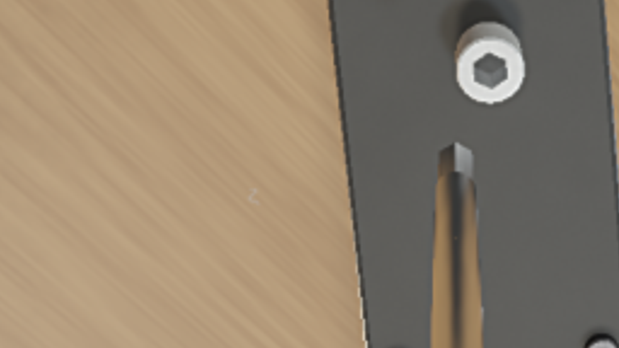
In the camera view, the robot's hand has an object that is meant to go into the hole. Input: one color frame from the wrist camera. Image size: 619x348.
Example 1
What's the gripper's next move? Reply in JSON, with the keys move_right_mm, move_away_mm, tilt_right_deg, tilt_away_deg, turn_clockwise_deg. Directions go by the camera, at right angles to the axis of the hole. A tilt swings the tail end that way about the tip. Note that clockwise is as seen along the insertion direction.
{"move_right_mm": 6.1, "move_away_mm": -5.4, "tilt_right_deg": 0, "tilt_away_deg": 1, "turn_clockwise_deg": -5}
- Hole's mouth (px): (490, 70)
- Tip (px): (455, 159)
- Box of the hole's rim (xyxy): [472, 52, 508, 88]
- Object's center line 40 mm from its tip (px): (457, 312)
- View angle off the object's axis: 24.3°
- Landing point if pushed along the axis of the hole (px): (454, 103)
